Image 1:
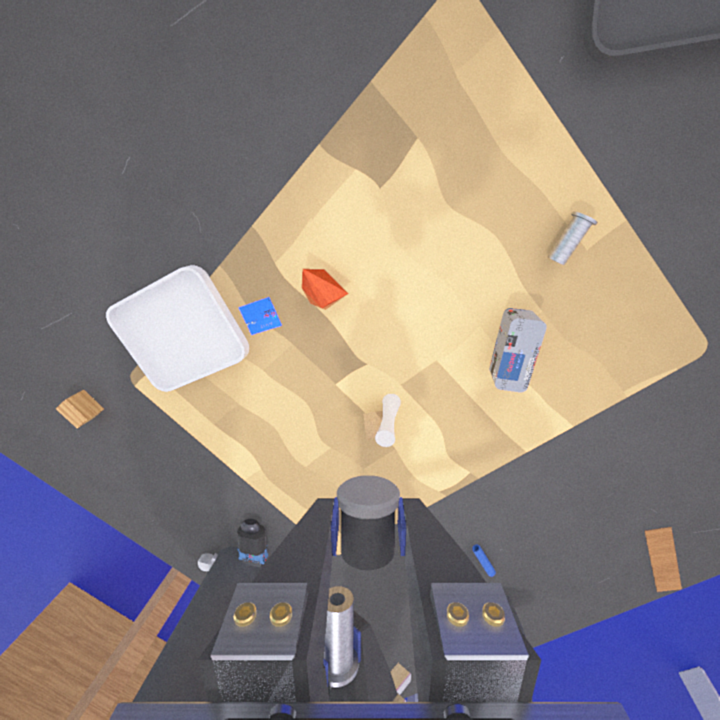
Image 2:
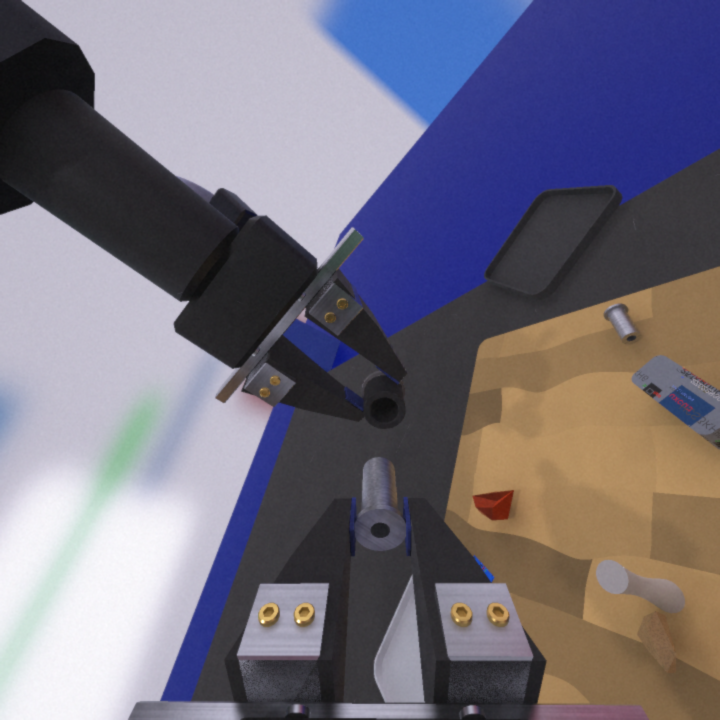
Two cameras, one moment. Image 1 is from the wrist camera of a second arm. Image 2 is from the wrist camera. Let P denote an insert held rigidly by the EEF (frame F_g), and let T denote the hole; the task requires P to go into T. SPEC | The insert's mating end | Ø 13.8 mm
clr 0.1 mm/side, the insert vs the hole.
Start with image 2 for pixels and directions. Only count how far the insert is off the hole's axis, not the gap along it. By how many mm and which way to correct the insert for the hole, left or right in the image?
3.7 mm right

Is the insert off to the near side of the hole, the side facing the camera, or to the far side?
far

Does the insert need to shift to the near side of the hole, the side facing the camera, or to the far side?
near

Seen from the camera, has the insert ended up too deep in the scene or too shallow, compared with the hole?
Too deep
